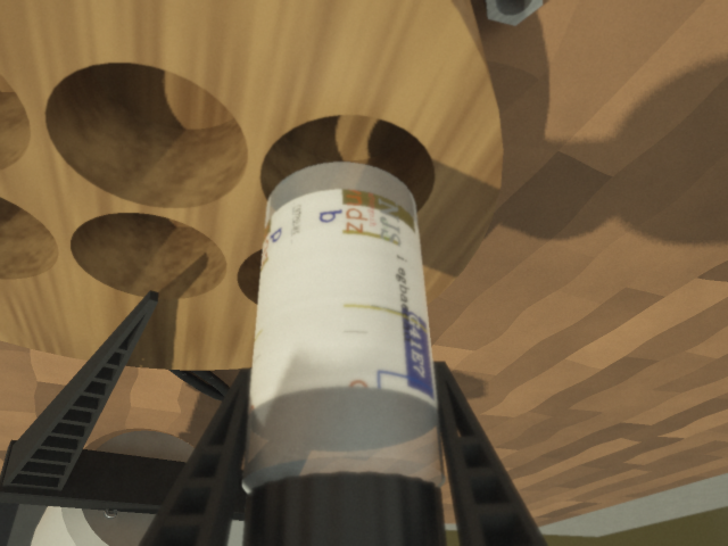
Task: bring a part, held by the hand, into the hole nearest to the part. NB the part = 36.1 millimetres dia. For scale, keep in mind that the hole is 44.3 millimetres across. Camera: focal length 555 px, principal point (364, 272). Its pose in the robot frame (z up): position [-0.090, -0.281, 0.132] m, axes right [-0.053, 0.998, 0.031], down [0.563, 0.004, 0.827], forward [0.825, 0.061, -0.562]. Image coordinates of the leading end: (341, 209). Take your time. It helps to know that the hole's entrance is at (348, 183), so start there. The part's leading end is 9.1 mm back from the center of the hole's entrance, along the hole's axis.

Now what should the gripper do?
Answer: It's lined up and straight, so guide it straight in.
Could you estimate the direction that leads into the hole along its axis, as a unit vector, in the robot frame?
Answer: [0.00, 0.00, -1.00]
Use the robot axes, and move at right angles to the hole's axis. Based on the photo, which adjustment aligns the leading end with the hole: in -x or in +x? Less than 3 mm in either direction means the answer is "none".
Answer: none
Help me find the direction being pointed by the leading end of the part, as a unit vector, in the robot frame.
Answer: [0.00, 0.00, -1.00]
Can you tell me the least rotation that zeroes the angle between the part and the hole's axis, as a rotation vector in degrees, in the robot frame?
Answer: [0, 0, 0]
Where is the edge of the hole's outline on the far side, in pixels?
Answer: (348, 237)
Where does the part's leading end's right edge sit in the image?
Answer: (406, 208)
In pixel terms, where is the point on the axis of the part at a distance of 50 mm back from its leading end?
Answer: (343, 406)
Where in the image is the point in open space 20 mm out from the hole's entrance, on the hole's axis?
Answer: (349, 246)
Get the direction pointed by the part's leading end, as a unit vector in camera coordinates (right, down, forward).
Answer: [-0.03, -0.83, 0.56]
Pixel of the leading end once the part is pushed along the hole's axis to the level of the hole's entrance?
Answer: (341, 182)
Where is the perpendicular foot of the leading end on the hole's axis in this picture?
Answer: (348, 211)
